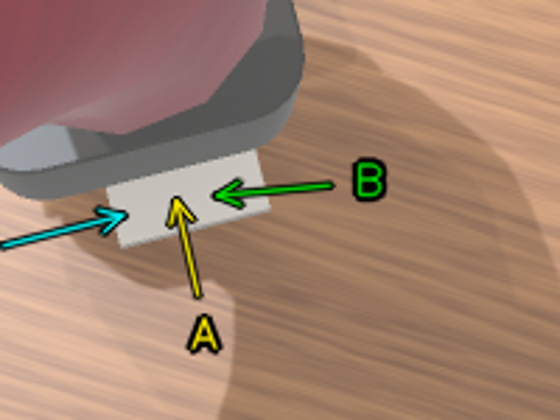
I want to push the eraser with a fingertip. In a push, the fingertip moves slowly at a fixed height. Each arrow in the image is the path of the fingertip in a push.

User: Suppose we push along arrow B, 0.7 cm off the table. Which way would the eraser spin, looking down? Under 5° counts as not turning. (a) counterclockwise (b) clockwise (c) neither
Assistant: c
